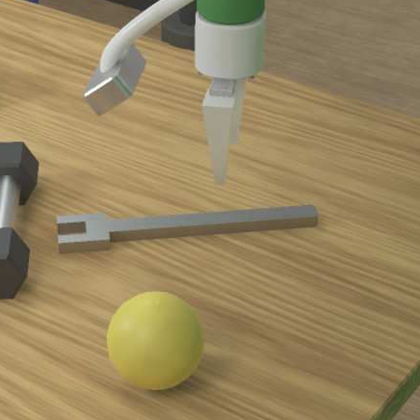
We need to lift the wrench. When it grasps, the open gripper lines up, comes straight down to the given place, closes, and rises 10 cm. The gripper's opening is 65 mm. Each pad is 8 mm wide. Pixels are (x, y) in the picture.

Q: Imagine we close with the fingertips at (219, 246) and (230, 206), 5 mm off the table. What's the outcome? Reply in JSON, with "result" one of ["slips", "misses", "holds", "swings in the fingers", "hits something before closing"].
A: {"result": "swings in the fingers"}
